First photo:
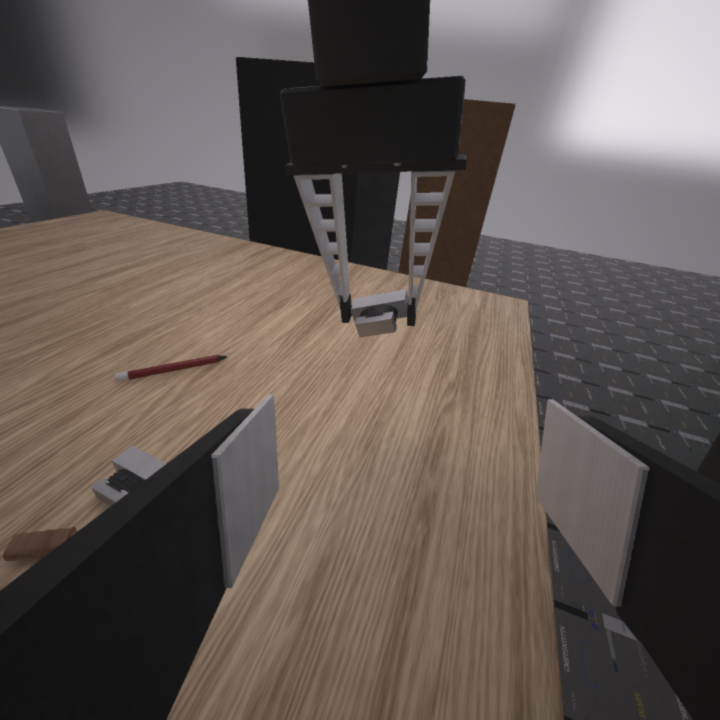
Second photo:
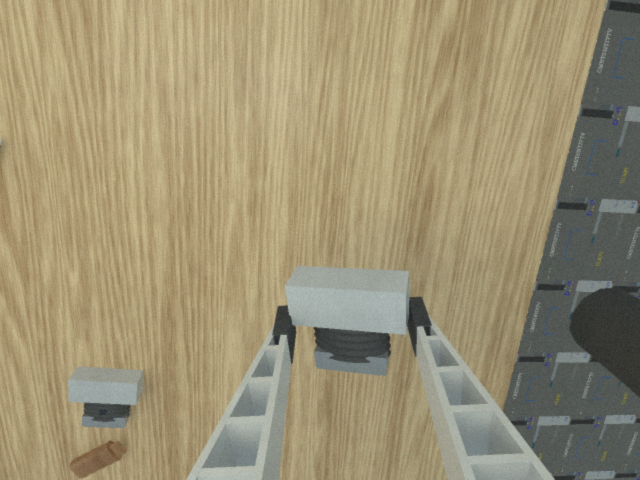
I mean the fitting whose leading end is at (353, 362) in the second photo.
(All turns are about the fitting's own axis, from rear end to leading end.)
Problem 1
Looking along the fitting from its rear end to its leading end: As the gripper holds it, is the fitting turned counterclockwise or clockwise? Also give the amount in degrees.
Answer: clockwise, 13 degrees
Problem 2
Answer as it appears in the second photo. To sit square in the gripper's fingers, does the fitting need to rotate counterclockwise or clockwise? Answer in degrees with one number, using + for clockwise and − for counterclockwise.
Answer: -13
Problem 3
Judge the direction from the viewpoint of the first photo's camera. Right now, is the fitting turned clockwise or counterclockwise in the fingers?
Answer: counterclockwise
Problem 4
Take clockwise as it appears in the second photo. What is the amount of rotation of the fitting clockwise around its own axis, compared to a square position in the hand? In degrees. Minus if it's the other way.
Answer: 13
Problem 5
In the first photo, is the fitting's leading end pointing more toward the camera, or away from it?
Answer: toward
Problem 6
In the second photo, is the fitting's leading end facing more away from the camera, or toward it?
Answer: away
